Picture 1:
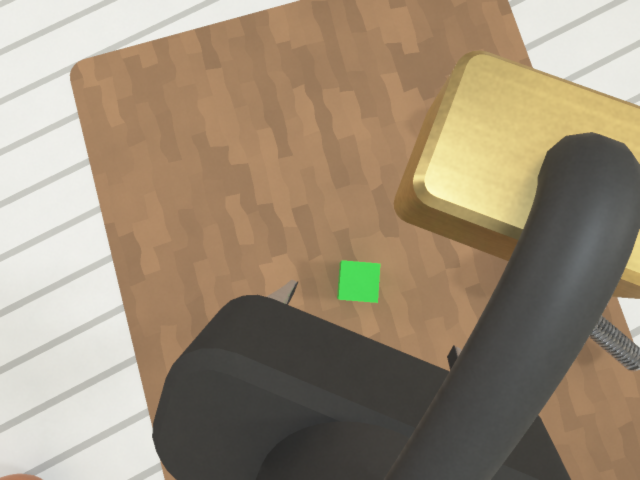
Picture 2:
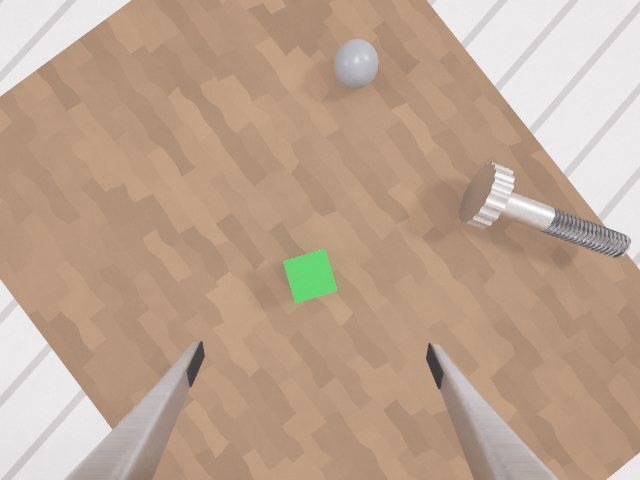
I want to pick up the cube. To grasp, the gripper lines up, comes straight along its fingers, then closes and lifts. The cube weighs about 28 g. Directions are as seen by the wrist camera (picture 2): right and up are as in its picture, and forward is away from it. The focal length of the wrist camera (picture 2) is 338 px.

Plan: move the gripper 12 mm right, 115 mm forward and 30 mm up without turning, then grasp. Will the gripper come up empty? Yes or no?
No

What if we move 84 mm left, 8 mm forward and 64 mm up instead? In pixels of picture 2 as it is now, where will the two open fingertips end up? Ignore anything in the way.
(8, 189) and (219, 192)

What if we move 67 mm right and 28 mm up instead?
(375, 277) and (597, 279)

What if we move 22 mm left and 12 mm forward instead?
(162, 339) and (367, 341)

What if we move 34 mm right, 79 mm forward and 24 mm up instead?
(301, 269) and (442, 271)

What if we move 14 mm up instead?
(203, 314) and (427, 316)

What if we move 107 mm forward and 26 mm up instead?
(255, 263) and (379, 264)

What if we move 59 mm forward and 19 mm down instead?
(239, 349) and (394, 351)

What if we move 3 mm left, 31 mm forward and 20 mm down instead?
(219, 368) and (400, 370)
